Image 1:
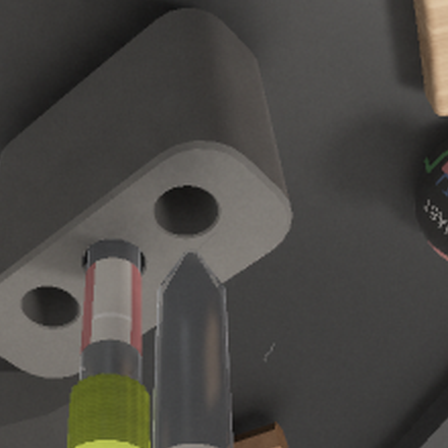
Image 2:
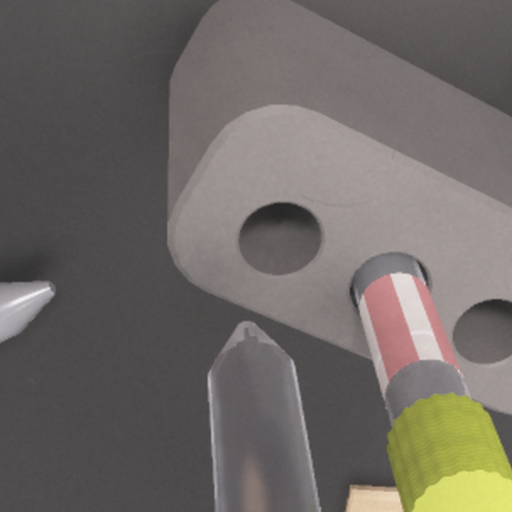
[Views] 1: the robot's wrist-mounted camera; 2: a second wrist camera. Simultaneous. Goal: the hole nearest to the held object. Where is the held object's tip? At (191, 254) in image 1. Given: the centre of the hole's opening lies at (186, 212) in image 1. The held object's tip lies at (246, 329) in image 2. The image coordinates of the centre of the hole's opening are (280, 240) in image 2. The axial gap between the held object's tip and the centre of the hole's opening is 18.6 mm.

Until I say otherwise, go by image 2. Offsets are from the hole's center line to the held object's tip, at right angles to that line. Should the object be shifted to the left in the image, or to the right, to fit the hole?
It should be shifted to the right.
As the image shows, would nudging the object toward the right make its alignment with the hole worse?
No
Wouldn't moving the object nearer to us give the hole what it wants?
Yes
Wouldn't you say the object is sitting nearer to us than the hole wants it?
No
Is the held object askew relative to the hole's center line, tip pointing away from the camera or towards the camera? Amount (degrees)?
2.5 degrees towards
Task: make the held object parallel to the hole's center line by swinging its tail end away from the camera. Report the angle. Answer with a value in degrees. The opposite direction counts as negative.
-2.5
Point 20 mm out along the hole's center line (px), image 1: (191, 287)
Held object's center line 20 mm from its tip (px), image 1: (191, 345)
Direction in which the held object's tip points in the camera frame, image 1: [-0.04, -0.55, 0.83]
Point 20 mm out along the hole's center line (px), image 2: (294, 319)
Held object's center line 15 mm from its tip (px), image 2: (255, 408)
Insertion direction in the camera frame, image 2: [-0.16, -0.39, 0.91]
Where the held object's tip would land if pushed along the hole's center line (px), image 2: (238, 255)
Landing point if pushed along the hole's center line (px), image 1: (186, 185)
